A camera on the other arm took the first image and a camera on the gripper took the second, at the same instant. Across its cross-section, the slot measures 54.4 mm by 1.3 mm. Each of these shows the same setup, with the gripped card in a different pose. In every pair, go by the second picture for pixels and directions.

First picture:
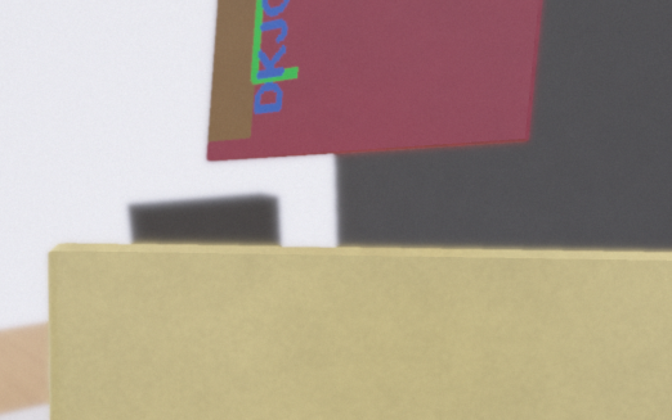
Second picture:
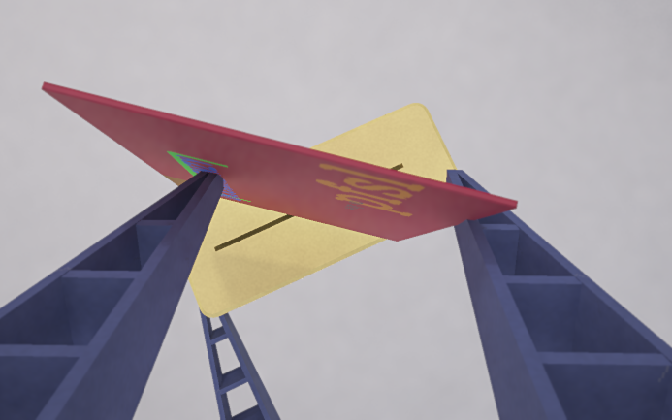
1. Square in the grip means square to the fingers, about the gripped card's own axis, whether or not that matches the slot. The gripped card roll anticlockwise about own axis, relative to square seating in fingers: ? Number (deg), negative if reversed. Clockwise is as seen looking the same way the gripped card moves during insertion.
-13

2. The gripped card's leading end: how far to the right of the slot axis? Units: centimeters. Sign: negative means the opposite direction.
-0.4

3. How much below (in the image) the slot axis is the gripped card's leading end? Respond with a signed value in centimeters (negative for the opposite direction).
0.3

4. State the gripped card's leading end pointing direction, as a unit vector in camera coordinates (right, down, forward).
[-0.09, 0.22, 0.97]

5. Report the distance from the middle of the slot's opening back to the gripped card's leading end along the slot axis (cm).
1.3

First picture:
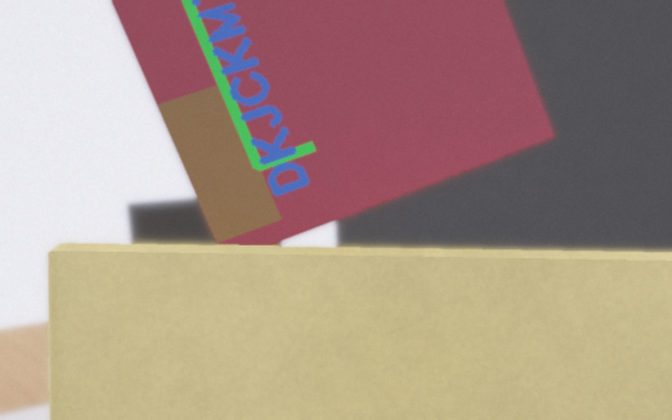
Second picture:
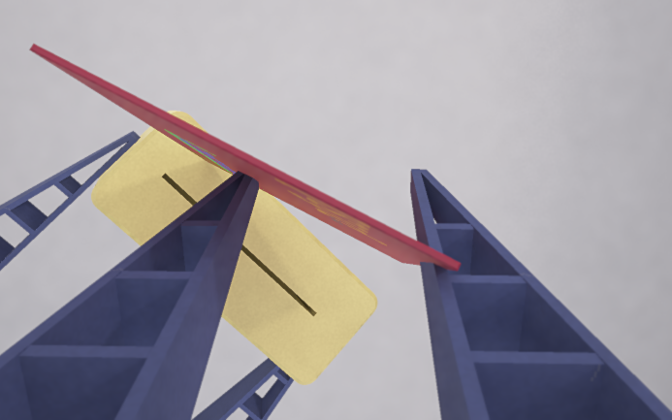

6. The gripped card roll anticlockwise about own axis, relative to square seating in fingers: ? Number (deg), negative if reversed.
-26

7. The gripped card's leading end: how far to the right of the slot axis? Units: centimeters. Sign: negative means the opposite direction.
1.3

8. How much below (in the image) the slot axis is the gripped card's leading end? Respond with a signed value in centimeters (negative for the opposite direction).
-1.1

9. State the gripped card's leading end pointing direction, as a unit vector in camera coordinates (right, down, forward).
[0.01, 0.20, 0.98]

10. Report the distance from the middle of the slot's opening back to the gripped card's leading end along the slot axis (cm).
1.1

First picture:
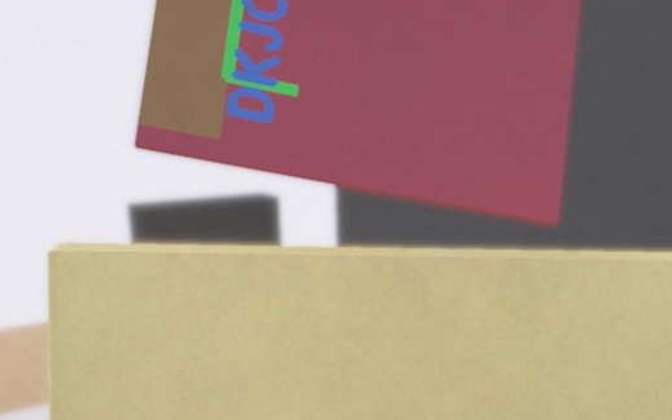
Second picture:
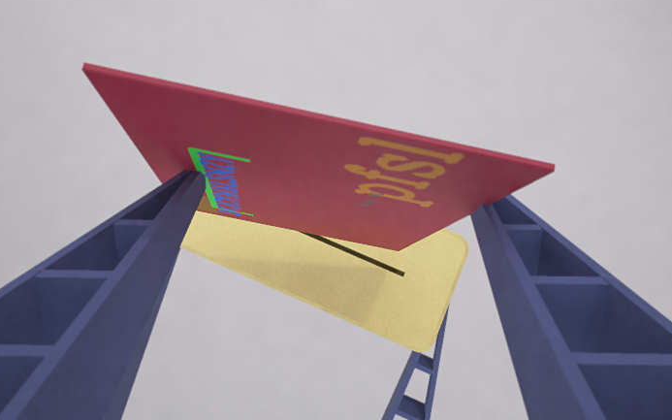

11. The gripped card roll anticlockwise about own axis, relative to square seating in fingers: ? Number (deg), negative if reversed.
-9

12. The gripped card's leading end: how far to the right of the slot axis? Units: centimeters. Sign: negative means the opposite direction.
-0.3

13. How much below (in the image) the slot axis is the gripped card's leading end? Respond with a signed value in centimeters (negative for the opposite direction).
-0.1

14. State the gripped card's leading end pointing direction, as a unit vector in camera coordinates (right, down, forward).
[-0.14, 0.29, 0.95]

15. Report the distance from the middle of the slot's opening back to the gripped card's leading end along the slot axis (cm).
0.9

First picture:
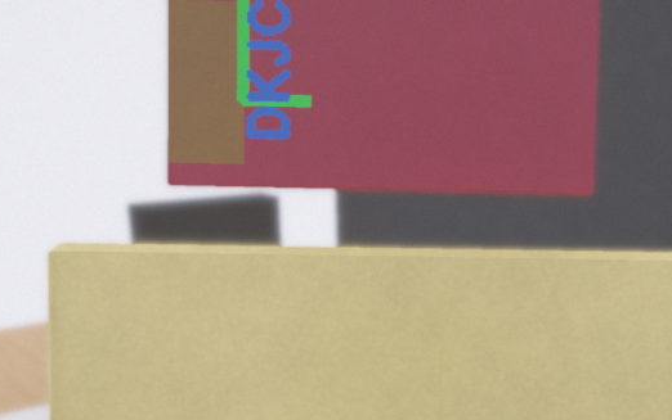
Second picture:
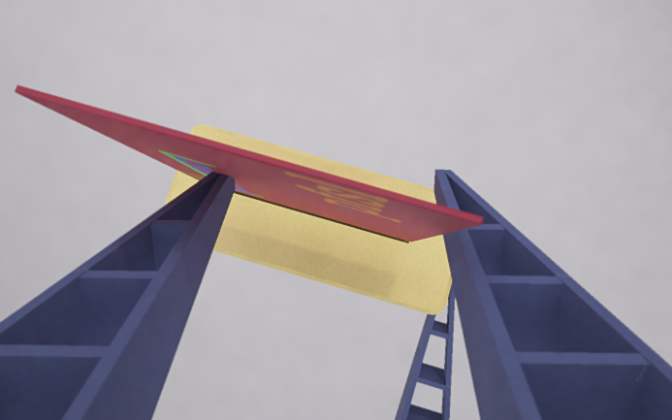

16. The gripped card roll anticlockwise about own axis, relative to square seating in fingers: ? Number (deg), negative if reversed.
-15

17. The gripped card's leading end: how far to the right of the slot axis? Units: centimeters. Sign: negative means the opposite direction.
0.0

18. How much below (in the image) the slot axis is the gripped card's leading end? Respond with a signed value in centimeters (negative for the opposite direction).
0.0

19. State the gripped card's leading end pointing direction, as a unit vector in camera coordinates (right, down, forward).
[0.00, 0.20, 0.98]

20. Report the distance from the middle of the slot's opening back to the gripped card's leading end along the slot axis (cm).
0.9
